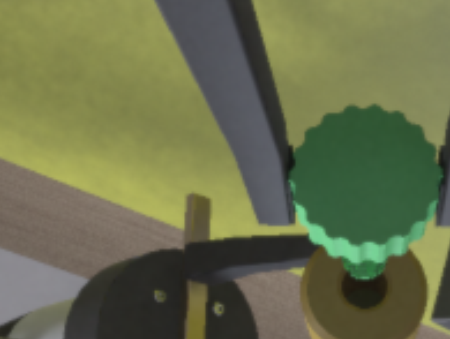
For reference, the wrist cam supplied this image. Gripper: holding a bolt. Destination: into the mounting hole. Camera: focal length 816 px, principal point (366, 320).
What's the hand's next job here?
It's lined up and straight, so slide it straight in.
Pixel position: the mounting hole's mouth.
(364, 284)
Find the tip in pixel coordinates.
(364, 257)
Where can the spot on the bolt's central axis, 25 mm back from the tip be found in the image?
(365, 225)
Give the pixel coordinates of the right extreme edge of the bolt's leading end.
(387, 257)
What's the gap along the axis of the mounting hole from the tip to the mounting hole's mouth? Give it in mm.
Can't tell exactly from nearly end-on: roughly 15 to 40 mm. A look from the side would settle it.
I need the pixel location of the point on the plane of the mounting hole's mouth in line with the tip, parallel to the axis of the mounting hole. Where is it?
(364, 284)
